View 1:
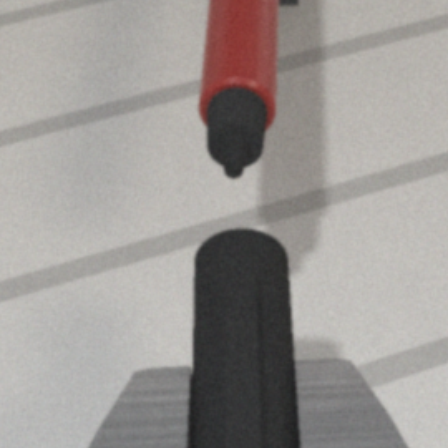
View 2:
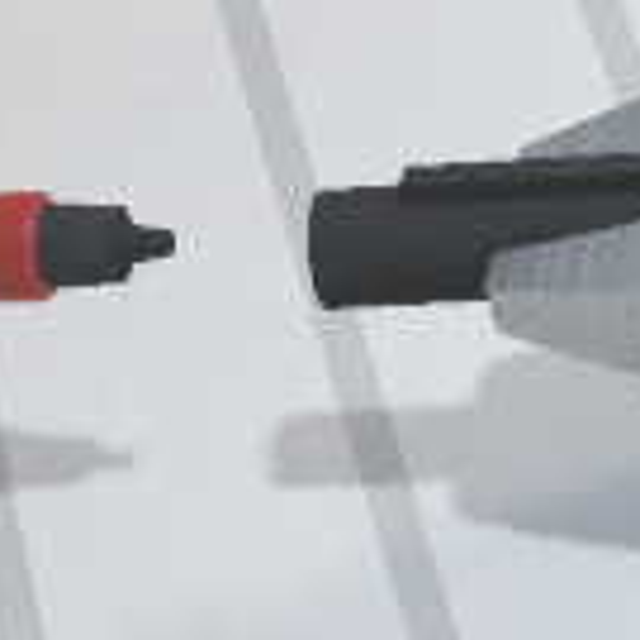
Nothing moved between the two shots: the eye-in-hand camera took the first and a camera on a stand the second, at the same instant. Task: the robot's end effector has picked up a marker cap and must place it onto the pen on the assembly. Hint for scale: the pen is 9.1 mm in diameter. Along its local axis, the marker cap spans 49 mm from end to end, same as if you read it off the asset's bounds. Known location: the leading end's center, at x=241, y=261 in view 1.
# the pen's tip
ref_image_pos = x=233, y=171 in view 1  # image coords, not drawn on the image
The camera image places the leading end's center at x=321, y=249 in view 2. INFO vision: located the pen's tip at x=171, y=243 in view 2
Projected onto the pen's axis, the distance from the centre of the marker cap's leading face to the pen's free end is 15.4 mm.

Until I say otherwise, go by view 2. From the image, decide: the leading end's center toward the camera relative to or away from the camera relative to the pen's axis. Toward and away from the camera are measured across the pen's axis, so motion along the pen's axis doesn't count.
Away
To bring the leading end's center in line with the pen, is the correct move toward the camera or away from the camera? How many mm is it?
2.6 mm toward
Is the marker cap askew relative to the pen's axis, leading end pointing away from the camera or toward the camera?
Toward
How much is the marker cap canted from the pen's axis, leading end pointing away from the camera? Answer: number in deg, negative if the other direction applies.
-2.5
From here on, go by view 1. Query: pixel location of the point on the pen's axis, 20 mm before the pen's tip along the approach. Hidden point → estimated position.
x=227, y=273
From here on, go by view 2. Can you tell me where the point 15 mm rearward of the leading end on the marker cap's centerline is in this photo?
x=461, y=241
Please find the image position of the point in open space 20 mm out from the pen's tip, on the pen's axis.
x=356, y=238
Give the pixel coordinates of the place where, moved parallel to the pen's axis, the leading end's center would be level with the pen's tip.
x=179, y=253
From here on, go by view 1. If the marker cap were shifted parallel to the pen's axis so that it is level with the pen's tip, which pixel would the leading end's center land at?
x=245, y=184
